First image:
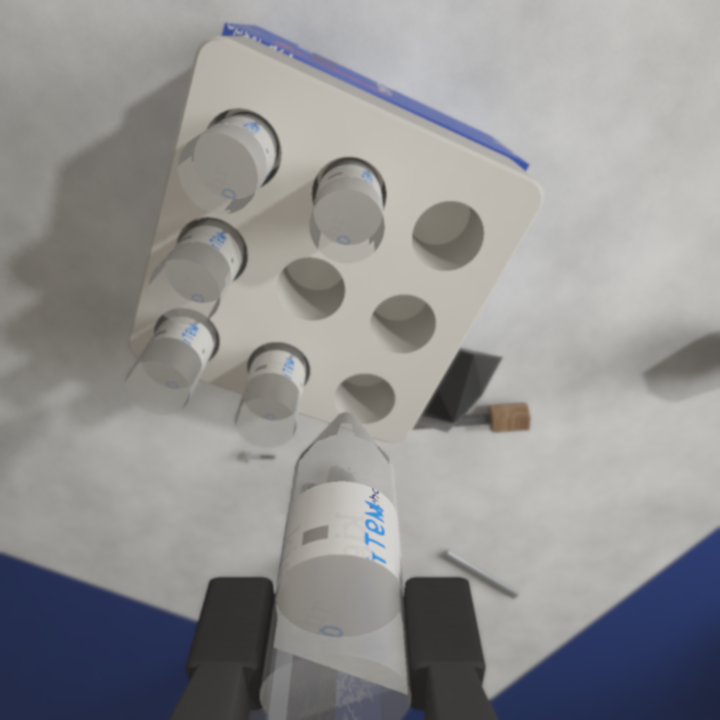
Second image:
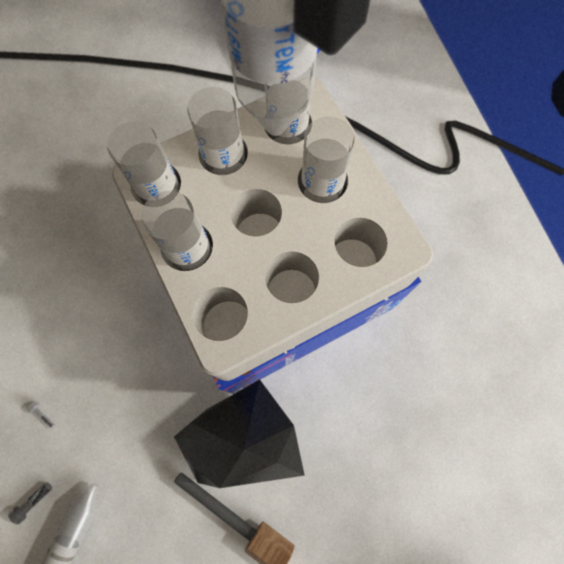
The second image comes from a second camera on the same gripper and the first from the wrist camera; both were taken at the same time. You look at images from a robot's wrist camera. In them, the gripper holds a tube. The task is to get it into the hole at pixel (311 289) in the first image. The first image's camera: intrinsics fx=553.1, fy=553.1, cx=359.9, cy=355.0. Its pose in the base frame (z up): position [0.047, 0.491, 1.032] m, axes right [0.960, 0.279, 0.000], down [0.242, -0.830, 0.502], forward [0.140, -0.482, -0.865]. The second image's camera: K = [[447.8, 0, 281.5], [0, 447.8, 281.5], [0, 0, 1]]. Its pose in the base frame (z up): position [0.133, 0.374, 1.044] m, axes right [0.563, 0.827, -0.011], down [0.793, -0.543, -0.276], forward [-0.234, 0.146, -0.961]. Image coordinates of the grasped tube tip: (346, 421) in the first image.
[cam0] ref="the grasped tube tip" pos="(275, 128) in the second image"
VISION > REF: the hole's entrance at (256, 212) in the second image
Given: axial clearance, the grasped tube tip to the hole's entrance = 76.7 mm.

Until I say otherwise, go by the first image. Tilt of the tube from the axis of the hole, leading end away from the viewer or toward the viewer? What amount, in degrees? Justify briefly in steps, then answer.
Leading end at (346, 421)
50 mm back along its center line: (338, 619)
If it were straight, that would be at (338, 619)
The difference has a component of 0.0 px away from the viewer
At about 4.14 px/mm, that's 0.0 / 4.14 = 0.0 mm
Its tail end leans asin(0.0 / 50) = 0° that way
=> 0°
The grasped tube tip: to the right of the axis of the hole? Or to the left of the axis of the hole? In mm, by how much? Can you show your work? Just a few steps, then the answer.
Leading end at (346, 421), hole at (311, 289)
Gap along the axis ≈ 76.7 mm
Pushed straight in, it lands at (350, 288)
Its miss has a component of 39.5 px to the right
Scale that way ≈ 2.86 px/mm
Offset = 39.5 / 2.86 = 13.8 mm
=> Right, 13.8 mm
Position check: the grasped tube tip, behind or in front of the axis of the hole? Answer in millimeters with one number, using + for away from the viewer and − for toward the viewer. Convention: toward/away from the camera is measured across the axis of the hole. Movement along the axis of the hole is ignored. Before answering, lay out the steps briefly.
The first image: leading end at (346, 421), hole at (311, 289)
The second image: leading end at (275, 128), hole at (256, 212)
Let g be the gap along the axis, d the offset away from the first image's camera, and s the offset to the right in the first image
s ≈ 13.8 mm
In the first image it looks 27.8 mm out along the axis: 0.4 g + 0.91 d - 0.08 s = 27.8
In the second image it looks 23.3 mm out along the axis: 0.42 g - 0.5 d - 0.75 s = 23.3
Solving: g = 77.4 mm, d = -2.3 mm
=> -2.3
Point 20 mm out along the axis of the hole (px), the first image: (306, 314)
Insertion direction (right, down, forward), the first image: [0.00, -0.50, 0.86]
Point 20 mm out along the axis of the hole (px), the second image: (253, 192)
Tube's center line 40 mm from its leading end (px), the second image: (271, 12)
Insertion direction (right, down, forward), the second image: [0.01, 0.28, 0.96]
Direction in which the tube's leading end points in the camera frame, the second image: [0.01, 0.28, 0.96]
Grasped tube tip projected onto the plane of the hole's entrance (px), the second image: (279, 229)
